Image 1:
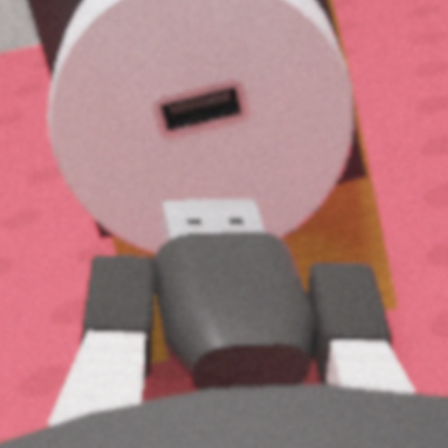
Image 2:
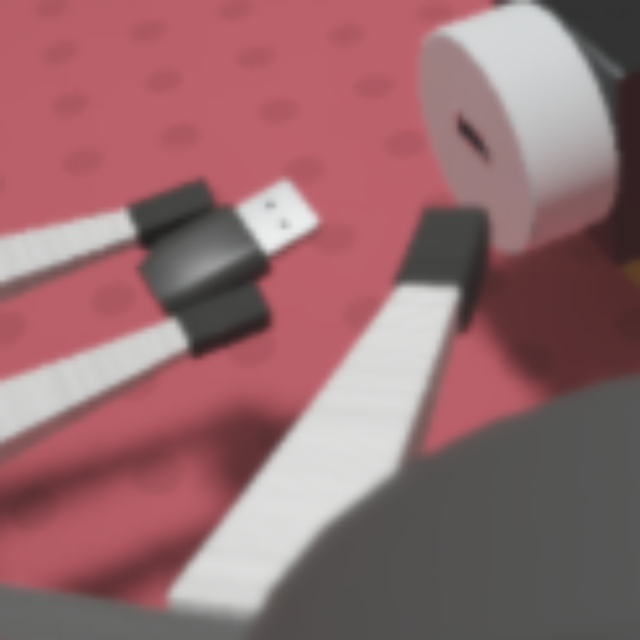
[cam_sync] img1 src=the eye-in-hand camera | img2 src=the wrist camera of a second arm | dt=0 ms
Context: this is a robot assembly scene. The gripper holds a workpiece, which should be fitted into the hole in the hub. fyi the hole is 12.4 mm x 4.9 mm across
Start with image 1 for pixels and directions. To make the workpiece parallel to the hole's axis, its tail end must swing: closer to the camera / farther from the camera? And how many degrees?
closer, 6°

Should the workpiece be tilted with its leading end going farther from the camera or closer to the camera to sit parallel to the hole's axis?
farther

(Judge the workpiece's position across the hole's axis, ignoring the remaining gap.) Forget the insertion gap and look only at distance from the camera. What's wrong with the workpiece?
Too far from the camera.

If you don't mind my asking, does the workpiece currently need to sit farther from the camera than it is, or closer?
closer

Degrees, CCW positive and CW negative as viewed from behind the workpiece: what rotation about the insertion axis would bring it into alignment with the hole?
17°

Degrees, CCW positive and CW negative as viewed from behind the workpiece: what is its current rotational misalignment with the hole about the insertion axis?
-17°
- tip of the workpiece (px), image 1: [207, 214]
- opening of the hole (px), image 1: [201, 109]
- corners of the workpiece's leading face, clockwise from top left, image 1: [162, 200], [254, 198], [252, 229], [160, 230]
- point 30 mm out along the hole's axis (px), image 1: [205, 184]
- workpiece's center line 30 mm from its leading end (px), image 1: [245, 349]
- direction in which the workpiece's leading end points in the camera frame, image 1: [-0.05, -0.44, 0.90]
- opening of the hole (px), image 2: [472, 137]
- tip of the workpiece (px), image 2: [303, 206]
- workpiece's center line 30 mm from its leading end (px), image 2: [170, 283]
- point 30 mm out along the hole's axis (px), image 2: [338, 189]
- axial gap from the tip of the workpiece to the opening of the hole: 37.5 mm
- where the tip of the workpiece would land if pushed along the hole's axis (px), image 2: [472, 141]
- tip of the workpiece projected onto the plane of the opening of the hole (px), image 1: [202, 115]

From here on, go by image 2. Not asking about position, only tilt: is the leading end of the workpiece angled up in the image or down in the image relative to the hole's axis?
up
